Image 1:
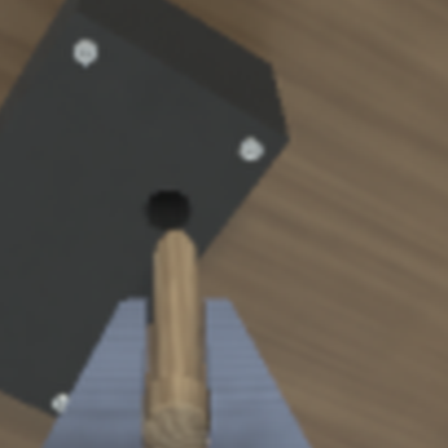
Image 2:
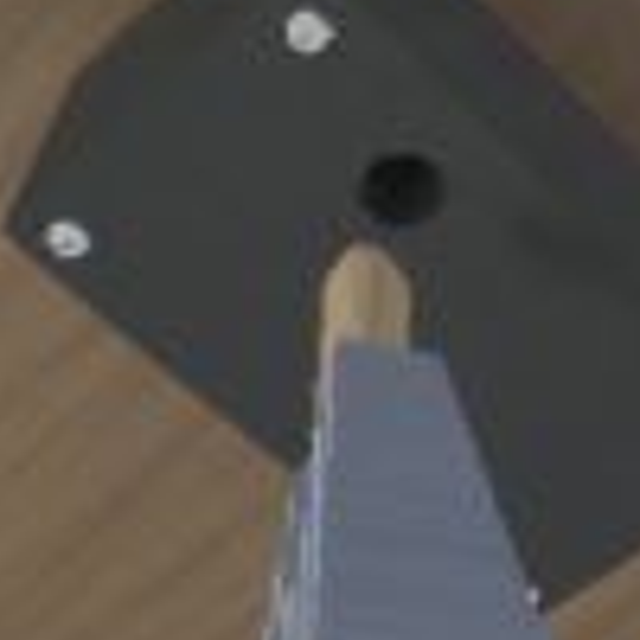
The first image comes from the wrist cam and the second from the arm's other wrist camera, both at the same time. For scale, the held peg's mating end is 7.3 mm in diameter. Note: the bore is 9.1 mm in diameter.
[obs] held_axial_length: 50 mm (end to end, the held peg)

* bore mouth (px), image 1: (167, 211)
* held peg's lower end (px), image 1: (175, 240)
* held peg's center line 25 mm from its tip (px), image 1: (175, 323)
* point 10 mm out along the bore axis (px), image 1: (167, 237)
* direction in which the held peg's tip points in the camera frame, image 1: [-0.02, -0.55, 0.83]
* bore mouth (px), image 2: (403, 192)
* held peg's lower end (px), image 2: (366, 265)
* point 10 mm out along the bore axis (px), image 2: (404, 242)
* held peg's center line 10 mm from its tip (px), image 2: (364, 326)
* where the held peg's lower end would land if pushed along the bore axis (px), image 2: (368, 172)
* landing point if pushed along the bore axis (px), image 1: (175, 193)
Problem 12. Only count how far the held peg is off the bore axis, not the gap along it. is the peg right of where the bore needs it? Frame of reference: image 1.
yes
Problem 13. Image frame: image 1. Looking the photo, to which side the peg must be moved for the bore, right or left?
Left
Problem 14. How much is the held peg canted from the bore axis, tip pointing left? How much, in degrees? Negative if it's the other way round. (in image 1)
0.0
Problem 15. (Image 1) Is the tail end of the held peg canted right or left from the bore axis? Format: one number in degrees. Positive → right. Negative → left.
0.0
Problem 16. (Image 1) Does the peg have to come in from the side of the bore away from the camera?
No
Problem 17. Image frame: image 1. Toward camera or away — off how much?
4.1 mm toward the camera.
